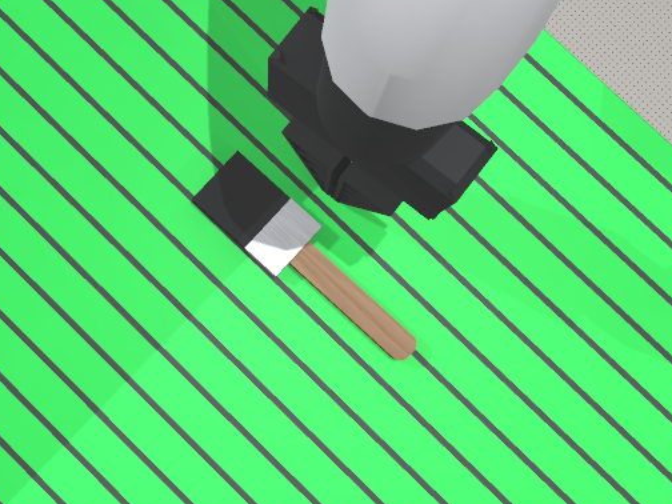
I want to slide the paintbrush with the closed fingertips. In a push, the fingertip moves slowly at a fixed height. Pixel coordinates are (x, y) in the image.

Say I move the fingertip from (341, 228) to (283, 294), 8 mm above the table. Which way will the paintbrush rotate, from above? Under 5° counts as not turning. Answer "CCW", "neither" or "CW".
CW
